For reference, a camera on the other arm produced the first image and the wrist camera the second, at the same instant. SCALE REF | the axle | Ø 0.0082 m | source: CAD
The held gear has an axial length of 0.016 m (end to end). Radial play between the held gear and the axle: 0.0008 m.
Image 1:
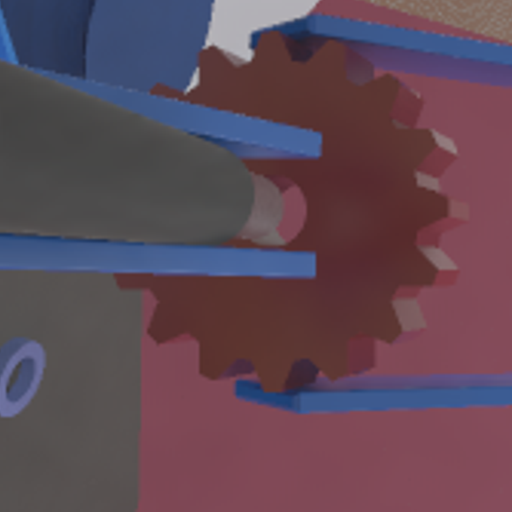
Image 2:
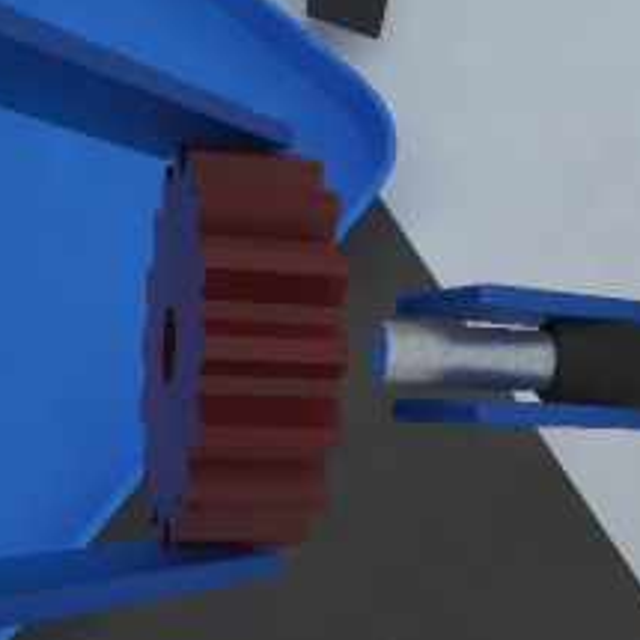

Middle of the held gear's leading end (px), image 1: [271, 210]
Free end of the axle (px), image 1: [252, 207]
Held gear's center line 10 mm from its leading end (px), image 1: [294, 214]
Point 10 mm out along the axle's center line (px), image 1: [269, 211]
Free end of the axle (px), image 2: [380, 353]
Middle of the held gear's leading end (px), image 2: [293, 351]
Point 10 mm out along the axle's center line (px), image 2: [303, 350]
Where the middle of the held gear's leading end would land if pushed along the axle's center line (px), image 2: [380, 354]
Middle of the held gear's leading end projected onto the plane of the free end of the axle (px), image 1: [251, 205]
